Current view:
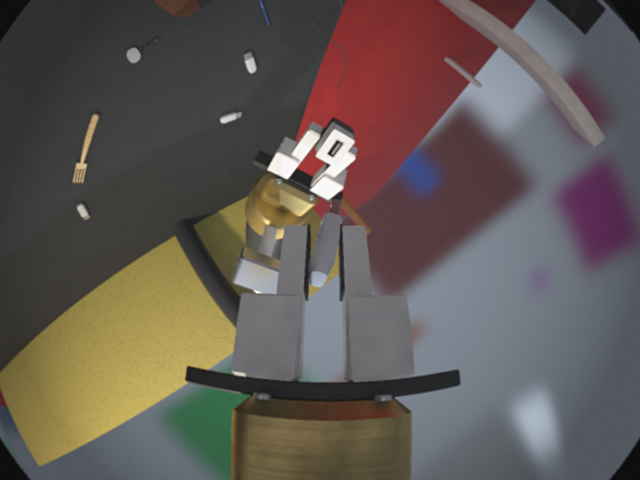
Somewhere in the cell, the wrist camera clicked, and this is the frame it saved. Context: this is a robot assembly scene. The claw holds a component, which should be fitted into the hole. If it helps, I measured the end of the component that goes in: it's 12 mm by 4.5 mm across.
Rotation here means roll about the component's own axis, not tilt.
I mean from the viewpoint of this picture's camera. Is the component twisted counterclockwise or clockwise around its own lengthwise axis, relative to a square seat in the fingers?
clockwise
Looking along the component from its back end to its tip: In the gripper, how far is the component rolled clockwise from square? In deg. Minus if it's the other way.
+14.7
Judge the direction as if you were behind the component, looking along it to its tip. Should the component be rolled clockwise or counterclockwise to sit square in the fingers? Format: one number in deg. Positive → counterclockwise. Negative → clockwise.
+14.7
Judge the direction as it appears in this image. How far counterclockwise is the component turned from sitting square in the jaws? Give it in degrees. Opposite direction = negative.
-14.7
